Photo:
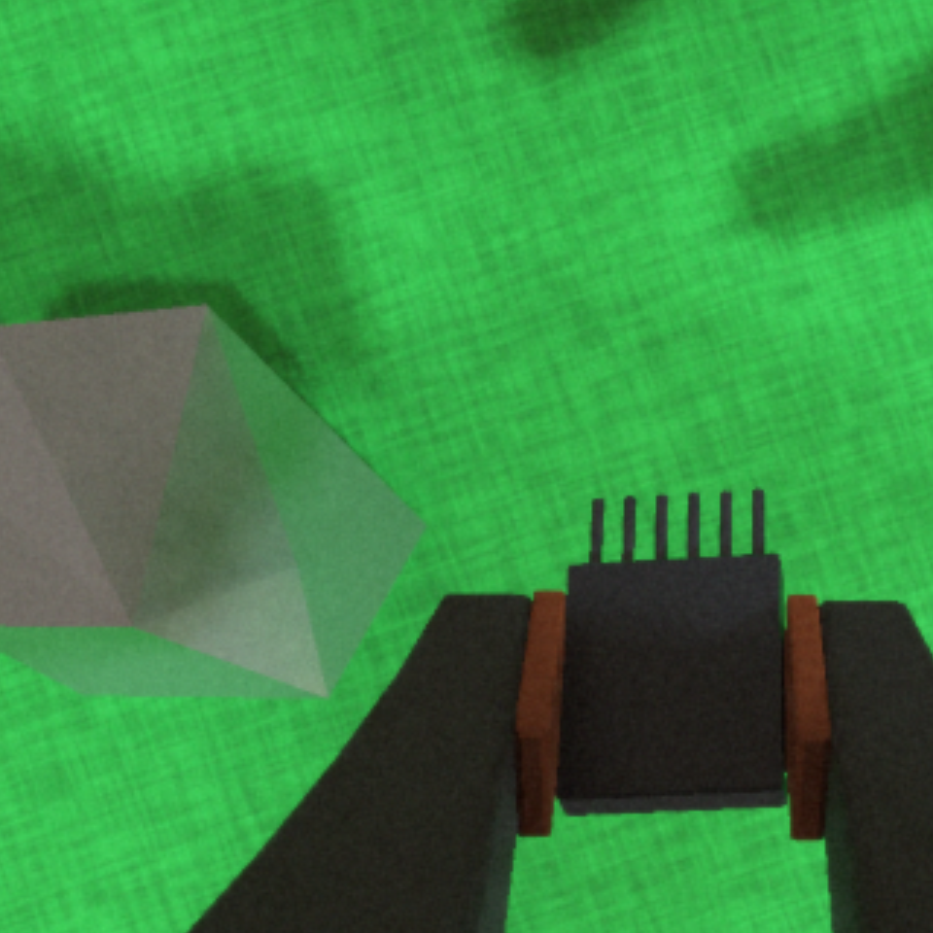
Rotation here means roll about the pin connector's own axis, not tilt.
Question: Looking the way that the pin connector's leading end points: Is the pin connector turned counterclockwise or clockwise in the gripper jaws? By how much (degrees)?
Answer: 9° counterclockwise
